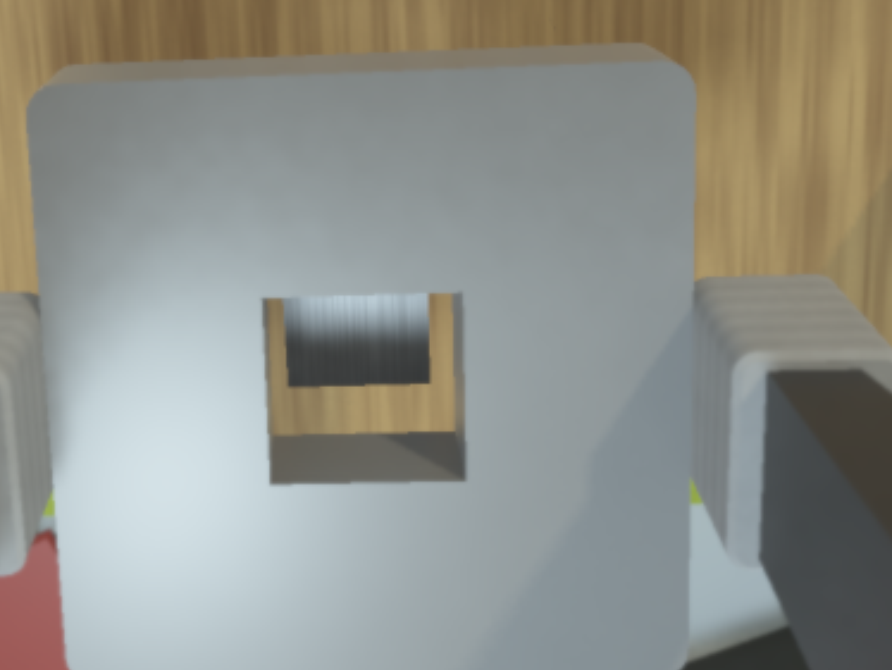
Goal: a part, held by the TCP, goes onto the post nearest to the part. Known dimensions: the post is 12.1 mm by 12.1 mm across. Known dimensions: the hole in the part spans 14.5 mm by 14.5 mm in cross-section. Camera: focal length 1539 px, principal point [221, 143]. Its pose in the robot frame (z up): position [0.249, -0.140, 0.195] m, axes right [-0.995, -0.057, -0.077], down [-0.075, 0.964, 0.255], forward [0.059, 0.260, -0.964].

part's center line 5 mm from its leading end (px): [362, 368]

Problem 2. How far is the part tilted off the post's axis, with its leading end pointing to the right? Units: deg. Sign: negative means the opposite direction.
-1

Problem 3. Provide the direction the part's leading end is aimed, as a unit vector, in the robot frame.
[0.01, 0.06, -1.00]

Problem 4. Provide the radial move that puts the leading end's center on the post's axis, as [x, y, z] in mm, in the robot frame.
[0.3, 0.7, 0.0]
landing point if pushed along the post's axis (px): [360, 311]
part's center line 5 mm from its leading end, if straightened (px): [361, 372]
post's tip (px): [356, 319]

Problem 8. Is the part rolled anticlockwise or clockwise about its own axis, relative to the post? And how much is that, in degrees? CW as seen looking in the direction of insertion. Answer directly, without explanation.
clockwise, 1°

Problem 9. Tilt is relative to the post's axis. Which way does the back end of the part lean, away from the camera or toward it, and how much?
Toward the camera, 3 degrees.

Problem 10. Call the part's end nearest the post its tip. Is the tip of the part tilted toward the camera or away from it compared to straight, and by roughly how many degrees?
Away from the camera, 3°

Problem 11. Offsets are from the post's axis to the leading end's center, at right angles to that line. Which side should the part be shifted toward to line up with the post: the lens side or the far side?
the far side

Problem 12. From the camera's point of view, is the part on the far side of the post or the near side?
The near side
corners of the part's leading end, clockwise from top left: [46, 64], [665, 40], [660, 615], [86, 623]
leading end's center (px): [361, 347]
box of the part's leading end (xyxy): [46, 40, 665, 623]
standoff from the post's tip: 8 mm

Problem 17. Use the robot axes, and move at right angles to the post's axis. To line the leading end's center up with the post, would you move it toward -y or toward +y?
+y
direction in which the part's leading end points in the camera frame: [0.06, -0.20, 0.98]
